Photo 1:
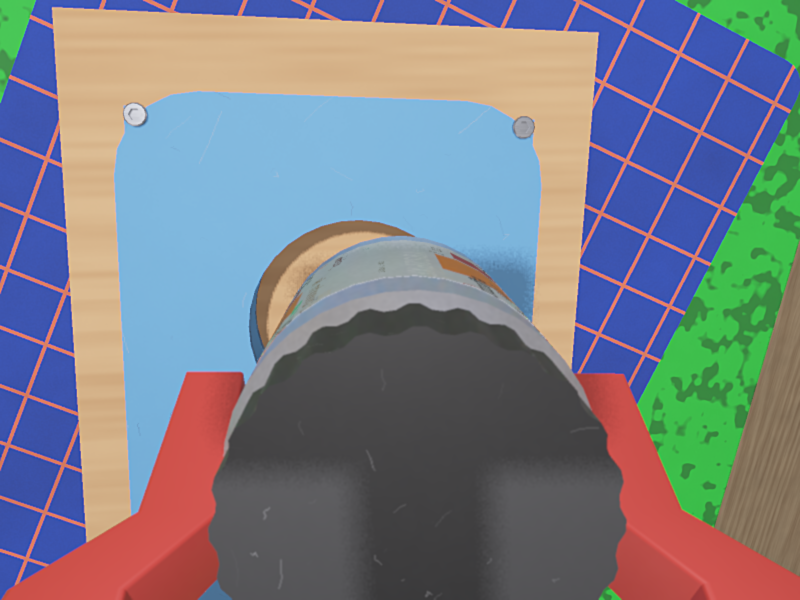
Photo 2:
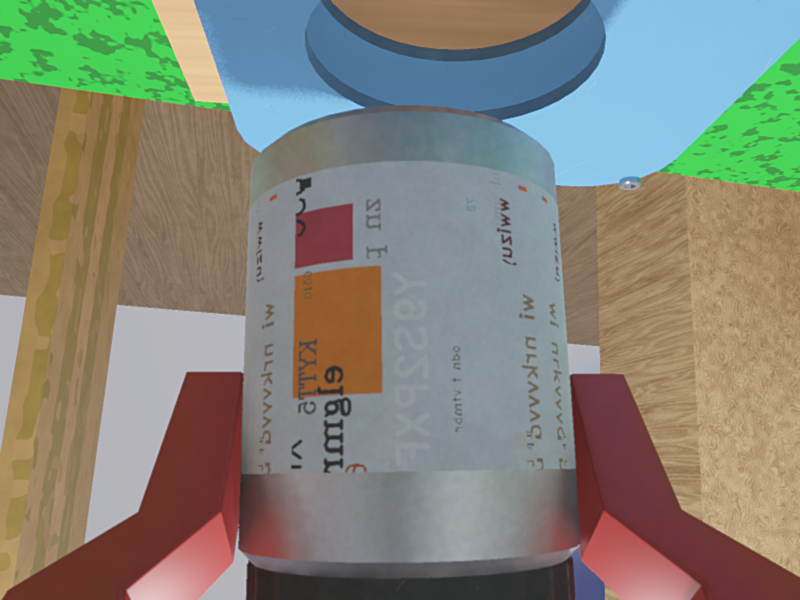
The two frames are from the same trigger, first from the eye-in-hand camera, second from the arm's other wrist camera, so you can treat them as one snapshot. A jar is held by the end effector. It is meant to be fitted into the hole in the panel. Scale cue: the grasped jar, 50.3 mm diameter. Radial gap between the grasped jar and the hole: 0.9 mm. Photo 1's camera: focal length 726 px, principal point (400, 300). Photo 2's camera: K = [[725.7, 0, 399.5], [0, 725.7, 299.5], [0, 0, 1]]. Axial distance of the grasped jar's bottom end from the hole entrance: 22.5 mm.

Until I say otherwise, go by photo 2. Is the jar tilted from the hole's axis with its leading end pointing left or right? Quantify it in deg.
3° left
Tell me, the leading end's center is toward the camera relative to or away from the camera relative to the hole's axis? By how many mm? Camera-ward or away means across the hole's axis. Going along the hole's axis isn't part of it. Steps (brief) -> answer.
Photo 2: leading end at (402, 172), hole at (452, 55)
Photo 1: leading end at (398, 352), hole at (357, 327)
Let g be the gap along the axis, d the offset away from photo 2's camera, and s the offset to the right in photo 2
s ≈ -8.0 mm
In photo 2 it looks 18.7 mm out along the axis: 0.85 g + 0.53 d + 0.02 s = 18.7
In photo 1 it looks 6.5 mm out along the axis: 0.25 g - 0.97 d - 0.07 s = 6.5
Solving: g = 22.4 mm, d = -0.3 mm
=> 0.3 mm toward
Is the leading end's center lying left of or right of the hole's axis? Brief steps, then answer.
Leading end at (402, 172), hole at (452, 55)
Gap along the axis ≈ 22.5 mm
Pushed straight in, it lands at (407, 53)
Its miss has a component of 45.1 px left
Scale that way ≈ 5.66 px/mm
Offset = 45.1 / 5.66 = 8.0 mm
=> Left
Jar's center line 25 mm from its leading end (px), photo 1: (403, 390)
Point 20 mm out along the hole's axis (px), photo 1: (361, 350)
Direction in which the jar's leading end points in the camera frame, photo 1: [-0.03, -0.20, 0.98]
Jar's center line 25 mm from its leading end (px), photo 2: (405, 316)
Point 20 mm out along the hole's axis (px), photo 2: (449, 160)
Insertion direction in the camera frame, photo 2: [0.04, -0.97, 0.23]
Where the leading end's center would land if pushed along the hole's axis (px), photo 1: (390, 326)
